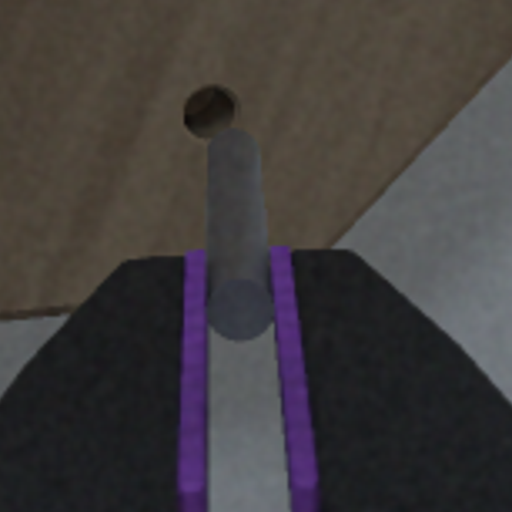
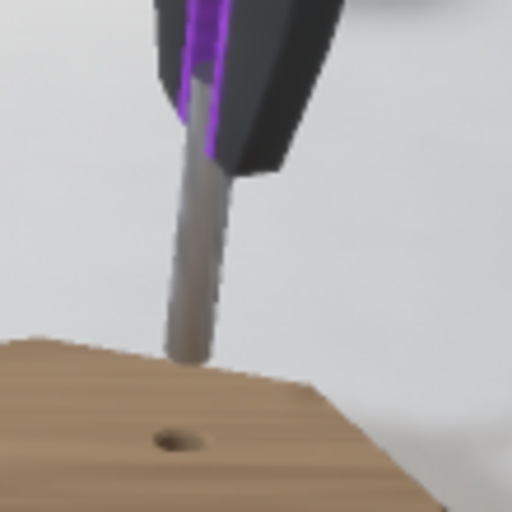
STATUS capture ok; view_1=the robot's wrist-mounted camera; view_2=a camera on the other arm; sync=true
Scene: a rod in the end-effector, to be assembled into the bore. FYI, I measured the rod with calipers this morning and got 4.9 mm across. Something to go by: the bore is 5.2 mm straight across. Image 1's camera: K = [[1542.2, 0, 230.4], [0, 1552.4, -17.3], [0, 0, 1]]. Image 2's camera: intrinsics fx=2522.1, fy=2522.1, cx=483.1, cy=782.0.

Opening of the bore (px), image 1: (210, 115)
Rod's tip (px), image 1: (233, 153)
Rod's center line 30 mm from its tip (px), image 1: (239, 298)
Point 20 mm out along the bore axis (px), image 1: (270, 187)
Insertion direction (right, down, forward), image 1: [-0.27, -0.23, 0.94]
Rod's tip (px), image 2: (187, 351)
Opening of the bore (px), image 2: (182, 439)
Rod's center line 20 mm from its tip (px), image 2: (206, 183)
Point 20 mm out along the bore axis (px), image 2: (180, 256)
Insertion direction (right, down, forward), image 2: [-0.05, 0.85, 0.53]
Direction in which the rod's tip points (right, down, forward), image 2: [-0.17, 0.70, 0.69]
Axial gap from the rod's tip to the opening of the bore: 9.9 mm
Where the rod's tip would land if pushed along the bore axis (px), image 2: (188, 440)
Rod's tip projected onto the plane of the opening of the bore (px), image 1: (205, 120)
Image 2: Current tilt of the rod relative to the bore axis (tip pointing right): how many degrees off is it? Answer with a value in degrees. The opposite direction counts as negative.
-6
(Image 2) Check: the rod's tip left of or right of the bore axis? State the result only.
Right
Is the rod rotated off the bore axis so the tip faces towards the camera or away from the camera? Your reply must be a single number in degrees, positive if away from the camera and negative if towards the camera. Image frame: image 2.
+14
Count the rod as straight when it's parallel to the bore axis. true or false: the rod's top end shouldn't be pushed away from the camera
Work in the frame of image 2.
false
